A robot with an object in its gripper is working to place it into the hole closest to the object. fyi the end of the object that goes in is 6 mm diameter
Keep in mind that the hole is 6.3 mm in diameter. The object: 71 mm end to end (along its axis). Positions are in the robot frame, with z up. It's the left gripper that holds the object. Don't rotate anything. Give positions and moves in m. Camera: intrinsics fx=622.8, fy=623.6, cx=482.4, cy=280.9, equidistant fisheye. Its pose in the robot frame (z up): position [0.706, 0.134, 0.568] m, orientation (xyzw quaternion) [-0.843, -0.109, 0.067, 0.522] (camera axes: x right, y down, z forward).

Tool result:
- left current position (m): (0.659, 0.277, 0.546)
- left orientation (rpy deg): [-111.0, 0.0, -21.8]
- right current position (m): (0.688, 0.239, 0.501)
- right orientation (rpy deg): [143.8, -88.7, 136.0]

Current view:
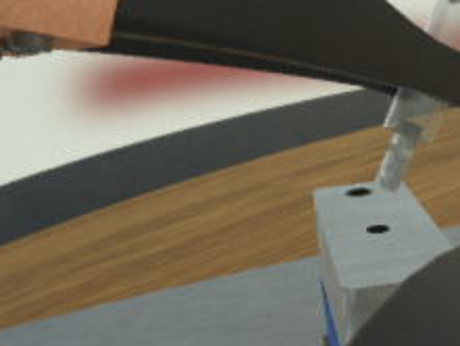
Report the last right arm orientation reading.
[143.8, -88.7, 136.0]
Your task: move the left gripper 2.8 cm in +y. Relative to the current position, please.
(0.000, 0.028, 0.000)
